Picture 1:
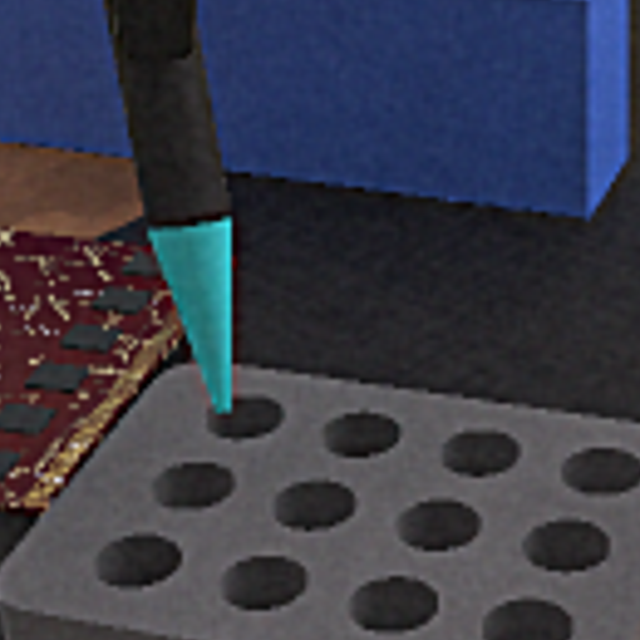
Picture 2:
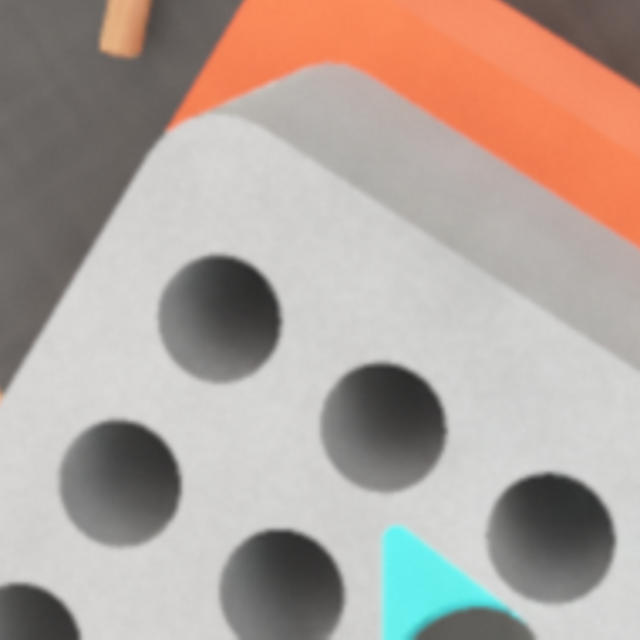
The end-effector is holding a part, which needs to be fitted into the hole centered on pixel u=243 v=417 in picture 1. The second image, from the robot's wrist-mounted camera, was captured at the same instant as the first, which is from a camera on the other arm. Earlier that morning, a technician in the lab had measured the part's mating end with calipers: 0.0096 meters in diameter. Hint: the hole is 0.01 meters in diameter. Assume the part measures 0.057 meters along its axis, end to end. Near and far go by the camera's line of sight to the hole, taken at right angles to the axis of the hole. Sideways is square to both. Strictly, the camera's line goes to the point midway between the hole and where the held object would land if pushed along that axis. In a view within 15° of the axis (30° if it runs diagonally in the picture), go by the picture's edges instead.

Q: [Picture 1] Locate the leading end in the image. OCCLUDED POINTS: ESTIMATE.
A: [224, 410]

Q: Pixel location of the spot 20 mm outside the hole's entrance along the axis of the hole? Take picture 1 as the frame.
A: [224, 271]

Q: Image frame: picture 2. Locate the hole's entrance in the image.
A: [550, 538]

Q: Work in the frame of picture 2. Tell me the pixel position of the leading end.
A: [395, 538]

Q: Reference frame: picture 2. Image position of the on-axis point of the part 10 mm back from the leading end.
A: [423, 599]

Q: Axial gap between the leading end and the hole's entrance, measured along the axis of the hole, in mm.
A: 7.6 mm

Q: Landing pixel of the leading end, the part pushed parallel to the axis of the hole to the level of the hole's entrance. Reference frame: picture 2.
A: [420, 494]

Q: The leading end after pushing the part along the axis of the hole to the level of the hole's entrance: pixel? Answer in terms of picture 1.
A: [231, 465]

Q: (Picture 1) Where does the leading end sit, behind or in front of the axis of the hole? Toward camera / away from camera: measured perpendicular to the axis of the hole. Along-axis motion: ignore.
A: in front

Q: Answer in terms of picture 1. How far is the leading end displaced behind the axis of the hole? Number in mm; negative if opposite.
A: -10.2

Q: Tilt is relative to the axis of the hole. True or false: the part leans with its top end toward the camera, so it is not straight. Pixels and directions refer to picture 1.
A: False

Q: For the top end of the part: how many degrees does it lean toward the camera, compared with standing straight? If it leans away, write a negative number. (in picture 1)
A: -25°

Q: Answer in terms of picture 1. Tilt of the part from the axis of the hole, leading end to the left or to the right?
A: right

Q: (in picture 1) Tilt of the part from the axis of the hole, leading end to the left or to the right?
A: right

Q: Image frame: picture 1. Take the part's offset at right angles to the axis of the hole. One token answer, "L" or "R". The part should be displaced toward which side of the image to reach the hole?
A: R

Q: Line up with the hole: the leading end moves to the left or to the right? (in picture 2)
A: right

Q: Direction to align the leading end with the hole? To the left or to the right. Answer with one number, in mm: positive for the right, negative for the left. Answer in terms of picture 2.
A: 10.4
